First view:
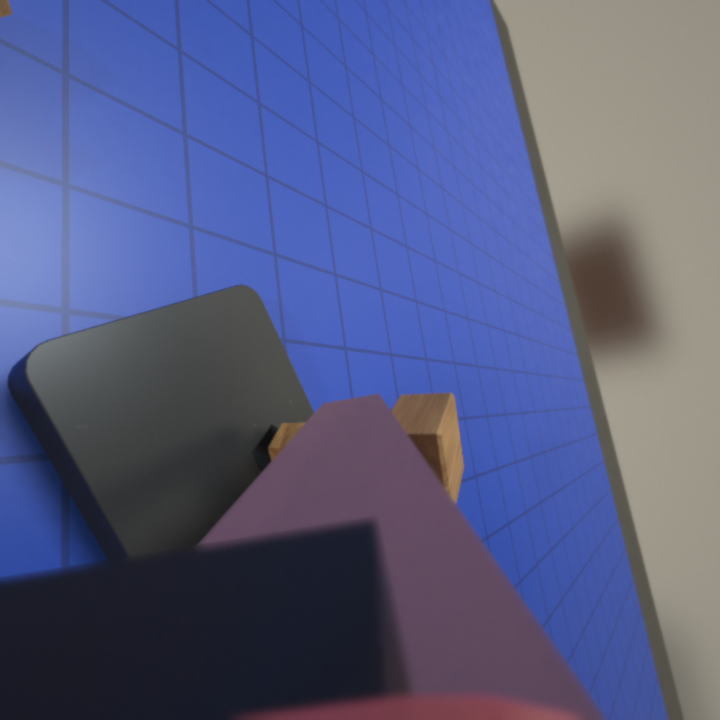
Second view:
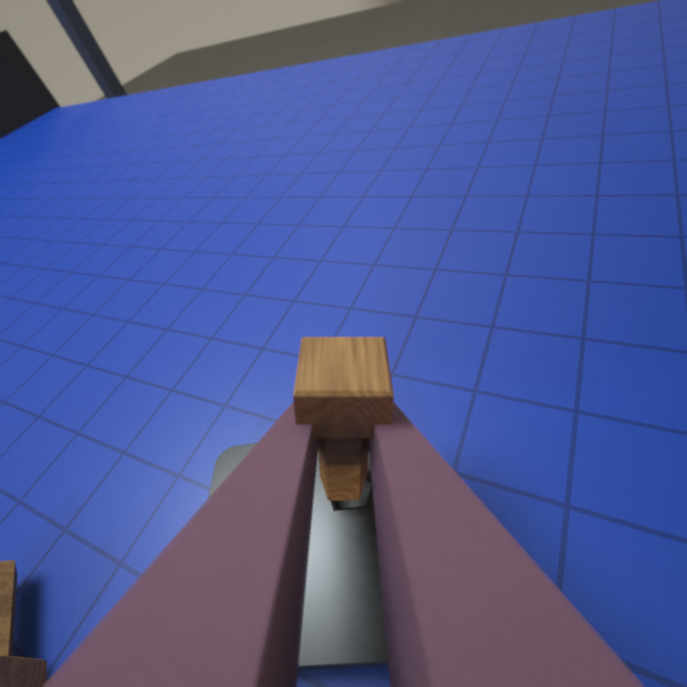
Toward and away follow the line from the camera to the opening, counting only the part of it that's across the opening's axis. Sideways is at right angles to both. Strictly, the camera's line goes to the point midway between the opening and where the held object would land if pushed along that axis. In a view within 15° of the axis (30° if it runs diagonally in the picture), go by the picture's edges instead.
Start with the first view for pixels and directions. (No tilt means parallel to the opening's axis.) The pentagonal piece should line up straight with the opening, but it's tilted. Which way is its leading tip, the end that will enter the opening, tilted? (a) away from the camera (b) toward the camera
b
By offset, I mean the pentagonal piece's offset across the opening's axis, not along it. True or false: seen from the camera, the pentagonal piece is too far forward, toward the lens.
True
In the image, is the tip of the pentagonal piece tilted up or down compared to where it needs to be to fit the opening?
up
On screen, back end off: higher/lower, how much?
Lower, 7.8°
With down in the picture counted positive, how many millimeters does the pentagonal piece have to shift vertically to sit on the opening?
1.2 mm
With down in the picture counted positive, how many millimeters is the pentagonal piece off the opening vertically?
-1.2 mm
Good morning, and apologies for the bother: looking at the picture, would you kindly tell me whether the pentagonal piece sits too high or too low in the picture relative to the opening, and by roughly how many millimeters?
Too high, by 1.2 mm
